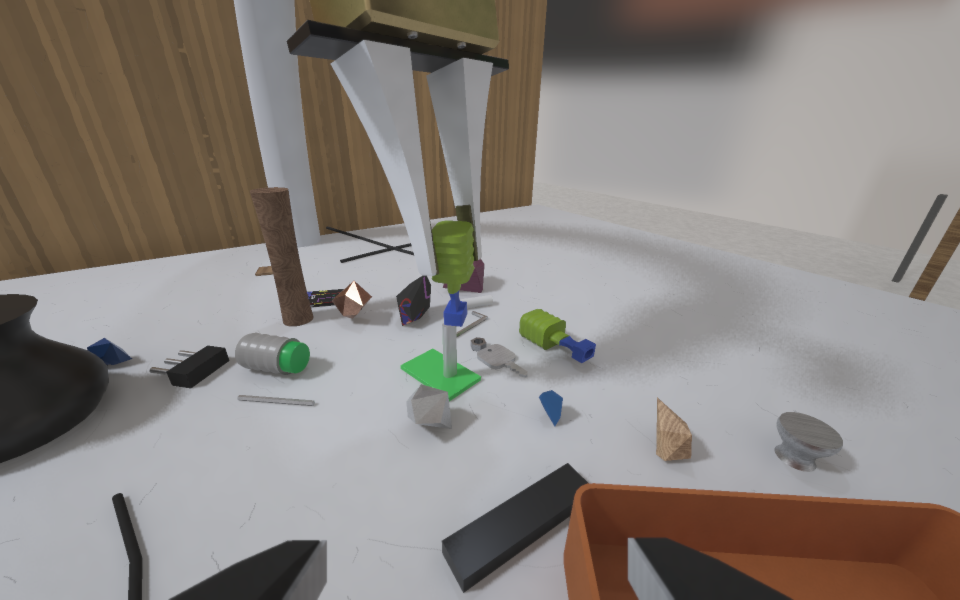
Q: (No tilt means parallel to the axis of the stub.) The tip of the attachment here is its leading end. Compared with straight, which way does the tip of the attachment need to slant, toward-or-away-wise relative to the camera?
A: Toward the camera

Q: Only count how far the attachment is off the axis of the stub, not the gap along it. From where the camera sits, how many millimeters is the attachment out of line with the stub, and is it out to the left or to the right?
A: 5 mm, to the right

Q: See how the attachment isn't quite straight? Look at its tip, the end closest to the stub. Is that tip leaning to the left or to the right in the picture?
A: Right

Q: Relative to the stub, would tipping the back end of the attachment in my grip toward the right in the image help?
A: Yes

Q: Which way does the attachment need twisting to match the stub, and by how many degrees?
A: Clockwise, 31°

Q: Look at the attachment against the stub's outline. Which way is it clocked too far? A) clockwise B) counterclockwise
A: B

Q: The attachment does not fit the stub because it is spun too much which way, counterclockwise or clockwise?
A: counterclockwise

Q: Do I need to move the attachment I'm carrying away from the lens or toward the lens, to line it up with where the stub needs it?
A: I need to move it away from the lens.

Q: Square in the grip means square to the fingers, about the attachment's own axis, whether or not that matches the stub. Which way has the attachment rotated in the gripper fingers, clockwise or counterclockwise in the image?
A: Counterclockwise
